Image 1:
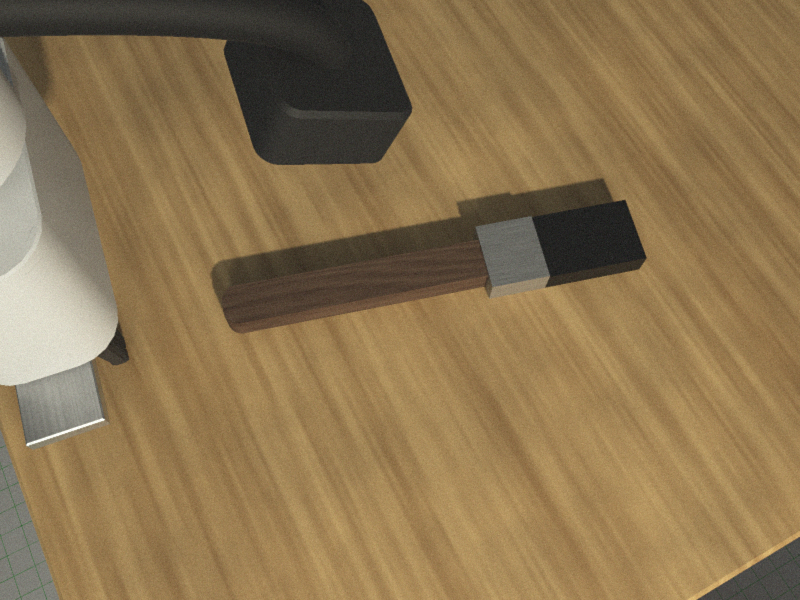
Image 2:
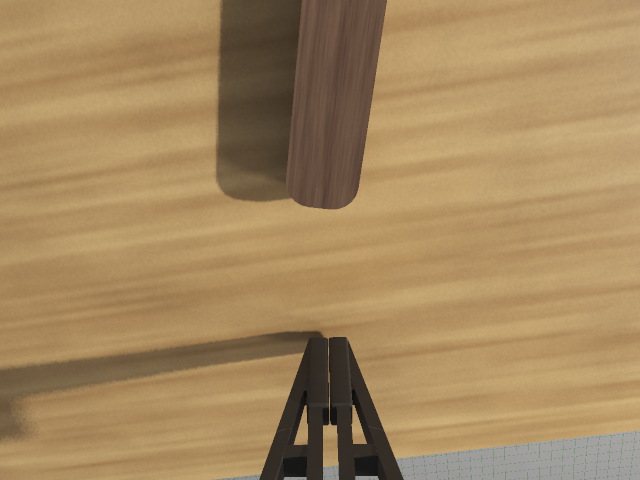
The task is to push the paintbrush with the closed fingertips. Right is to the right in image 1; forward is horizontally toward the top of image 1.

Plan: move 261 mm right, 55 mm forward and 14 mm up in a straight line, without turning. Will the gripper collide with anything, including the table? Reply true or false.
true
